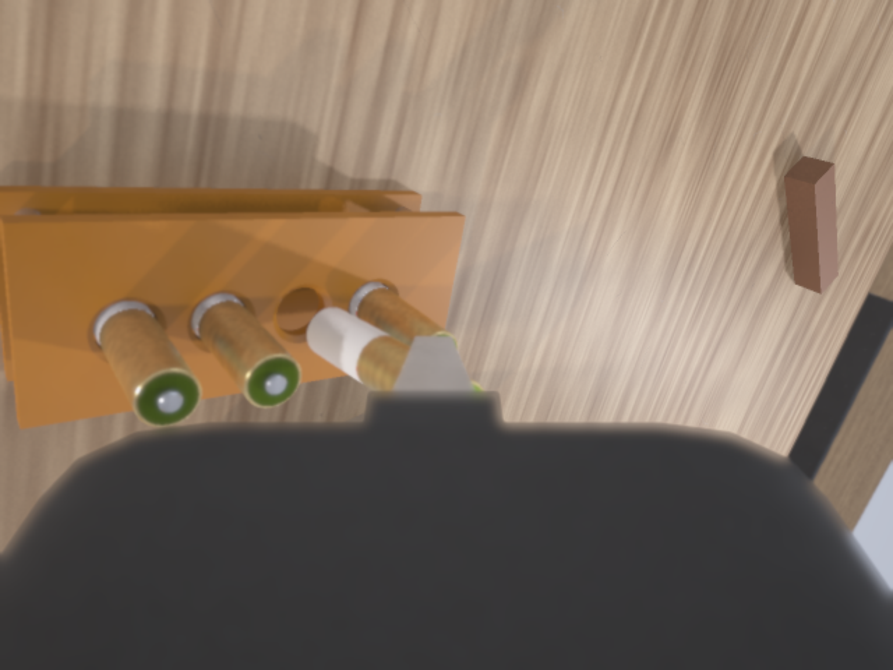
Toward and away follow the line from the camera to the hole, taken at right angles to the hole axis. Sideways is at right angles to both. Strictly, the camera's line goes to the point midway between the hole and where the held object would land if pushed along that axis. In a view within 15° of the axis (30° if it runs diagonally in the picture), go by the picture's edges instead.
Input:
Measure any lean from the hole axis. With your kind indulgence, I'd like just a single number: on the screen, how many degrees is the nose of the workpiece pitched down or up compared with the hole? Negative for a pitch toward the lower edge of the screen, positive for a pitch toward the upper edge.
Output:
-6°

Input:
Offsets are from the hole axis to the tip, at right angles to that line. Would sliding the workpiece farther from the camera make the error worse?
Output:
Yes

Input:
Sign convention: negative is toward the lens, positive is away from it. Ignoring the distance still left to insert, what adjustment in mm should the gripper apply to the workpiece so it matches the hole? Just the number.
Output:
-2.7

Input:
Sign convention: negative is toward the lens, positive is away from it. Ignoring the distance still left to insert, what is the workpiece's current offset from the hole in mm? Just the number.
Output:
2.7
